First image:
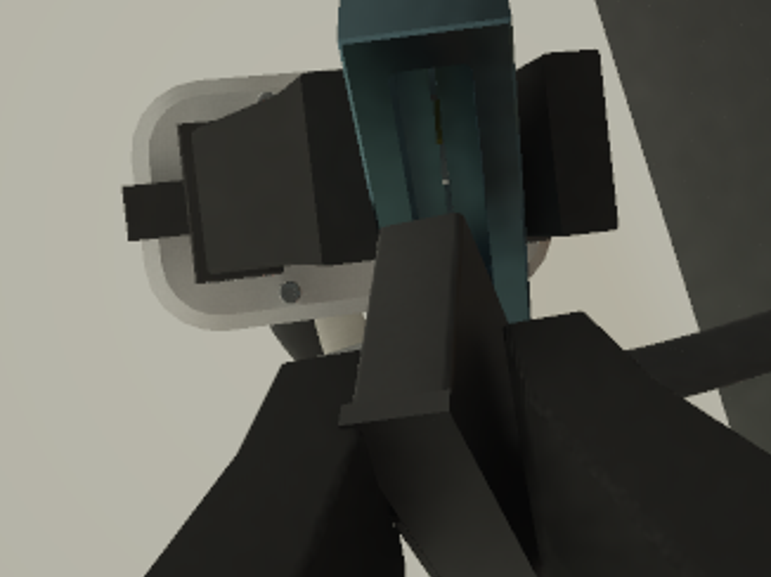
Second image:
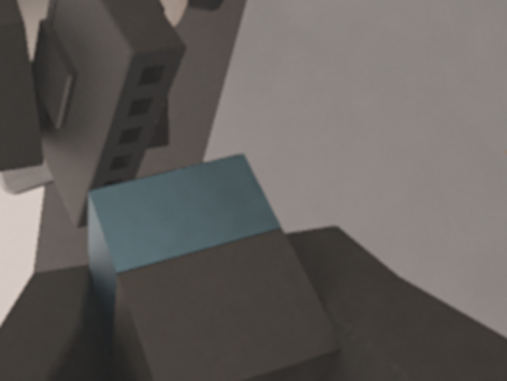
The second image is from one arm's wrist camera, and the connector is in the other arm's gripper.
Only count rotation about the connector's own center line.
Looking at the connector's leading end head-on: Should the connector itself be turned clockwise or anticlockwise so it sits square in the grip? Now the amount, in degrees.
anticlockwise, 12°
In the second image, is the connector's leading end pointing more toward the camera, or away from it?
toward
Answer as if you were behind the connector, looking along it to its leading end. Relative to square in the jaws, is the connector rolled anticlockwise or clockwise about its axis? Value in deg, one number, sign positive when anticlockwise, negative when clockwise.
12
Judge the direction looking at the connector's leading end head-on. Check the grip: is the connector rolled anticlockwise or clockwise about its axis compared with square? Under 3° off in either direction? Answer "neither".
clockwise
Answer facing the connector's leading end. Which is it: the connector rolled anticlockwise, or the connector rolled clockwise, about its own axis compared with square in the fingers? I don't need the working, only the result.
clockwise
